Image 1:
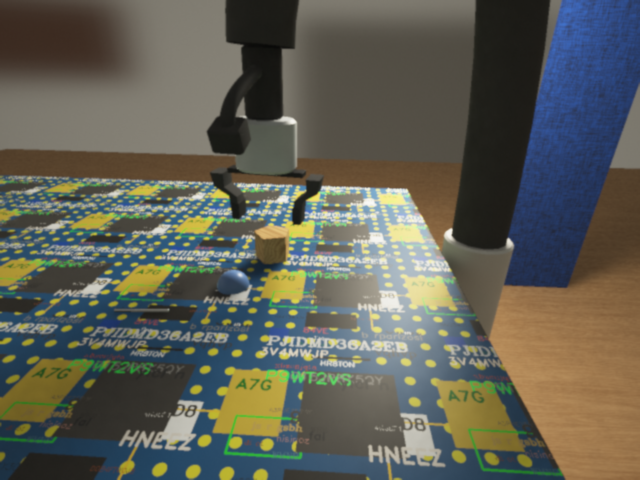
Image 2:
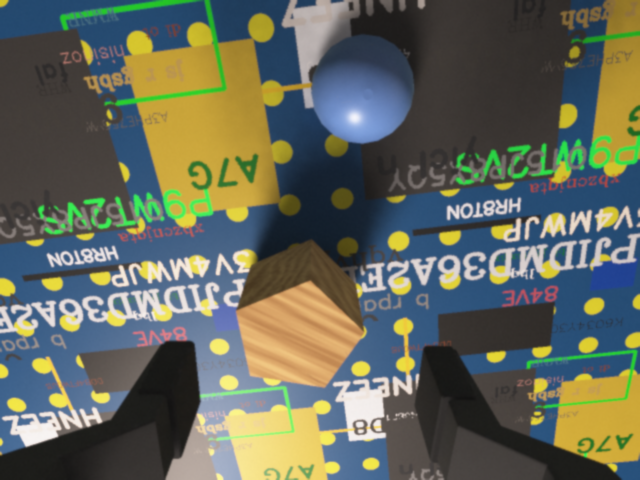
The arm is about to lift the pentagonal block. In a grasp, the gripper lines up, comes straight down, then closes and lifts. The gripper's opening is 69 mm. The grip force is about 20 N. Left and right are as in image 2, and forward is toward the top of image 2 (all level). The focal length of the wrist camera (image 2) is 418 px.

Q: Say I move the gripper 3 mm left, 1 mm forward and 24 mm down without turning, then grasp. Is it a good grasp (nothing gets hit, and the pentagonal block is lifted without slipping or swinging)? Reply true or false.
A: true

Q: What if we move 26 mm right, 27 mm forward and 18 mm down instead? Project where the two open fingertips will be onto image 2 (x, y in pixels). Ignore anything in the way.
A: [283, 269] and [492, 274]

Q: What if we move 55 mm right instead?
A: [372, 372] and [590, 376]
